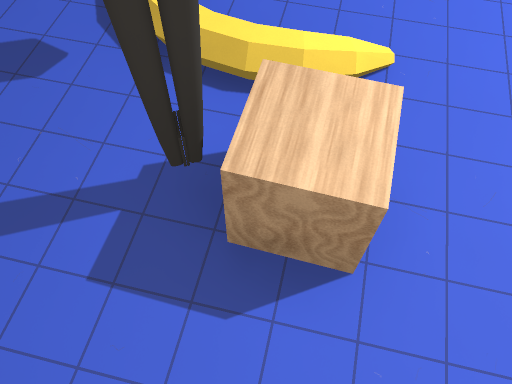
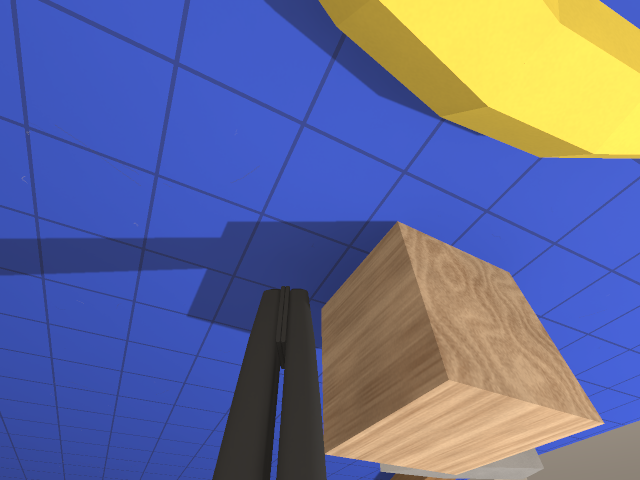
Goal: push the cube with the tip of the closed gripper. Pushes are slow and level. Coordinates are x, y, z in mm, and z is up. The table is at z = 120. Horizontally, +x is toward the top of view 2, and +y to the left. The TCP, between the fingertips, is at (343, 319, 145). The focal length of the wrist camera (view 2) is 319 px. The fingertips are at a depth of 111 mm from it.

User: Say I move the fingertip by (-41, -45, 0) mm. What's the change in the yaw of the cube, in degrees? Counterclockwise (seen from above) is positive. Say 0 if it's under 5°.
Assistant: 38
